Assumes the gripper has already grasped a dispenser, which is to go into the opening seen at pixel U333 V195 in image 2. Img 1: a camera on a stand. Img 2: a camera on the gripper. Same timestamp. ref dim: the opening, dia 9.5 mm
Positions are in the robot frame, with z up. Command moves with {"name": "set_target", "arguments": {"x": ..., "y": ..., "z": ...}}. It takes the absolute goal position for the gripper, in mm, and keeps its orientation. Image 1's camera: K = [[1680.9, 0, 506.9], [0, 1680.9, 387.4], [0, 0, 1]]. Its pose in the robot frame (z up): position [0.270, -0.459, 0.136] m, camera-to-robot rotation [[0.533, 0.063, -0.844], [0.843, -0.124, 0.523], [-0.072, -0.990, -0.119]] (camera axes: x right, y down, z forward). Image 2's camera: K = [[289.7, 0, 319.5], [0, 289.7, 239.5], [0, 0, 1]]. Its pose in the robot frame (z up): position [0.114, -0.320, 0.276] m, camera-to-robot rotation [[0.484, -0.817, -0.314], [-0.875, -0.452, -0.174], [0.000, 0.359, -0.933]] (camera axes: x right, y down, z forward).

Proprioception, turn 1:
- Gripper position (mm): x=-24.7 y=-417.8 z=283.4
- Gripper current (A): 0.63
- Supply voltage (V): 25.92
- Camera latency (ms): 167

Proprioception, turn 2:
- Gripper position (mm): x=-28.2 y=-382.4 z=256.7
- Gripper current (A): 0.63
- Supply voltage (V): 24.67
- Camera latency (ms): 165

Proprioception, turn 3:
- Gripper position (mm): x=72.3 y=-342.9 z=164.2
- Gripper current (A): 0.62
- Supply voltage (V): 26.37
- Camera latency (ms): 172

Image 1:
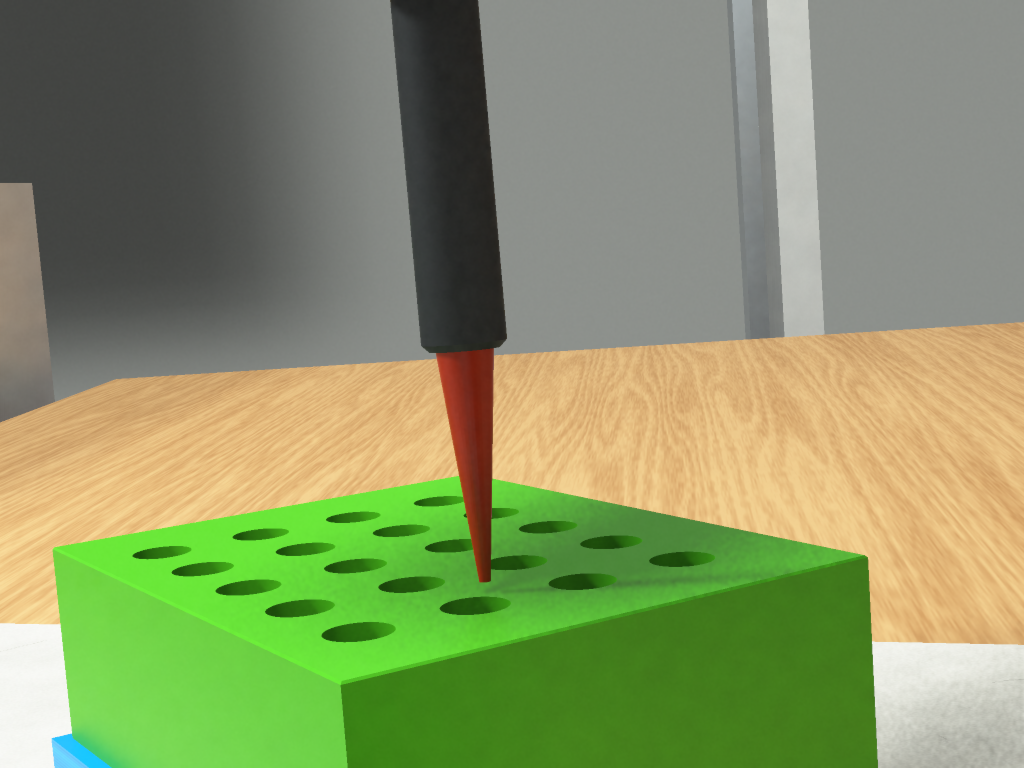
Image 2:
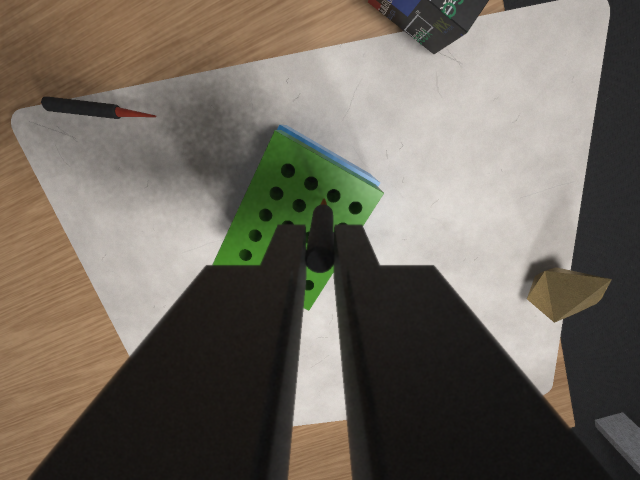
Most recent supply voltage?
26.37 V

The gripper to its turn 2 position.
{"name": "set_target", "arguments": {"x": -28.2, "y": -382.4, "z": 256.7}}

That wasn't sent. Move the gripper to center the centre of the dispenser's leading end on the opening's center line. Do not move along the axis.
{"name": "set_target", "arguments": {"x": 77.2, "y": -347.6, "z": 164.2}}
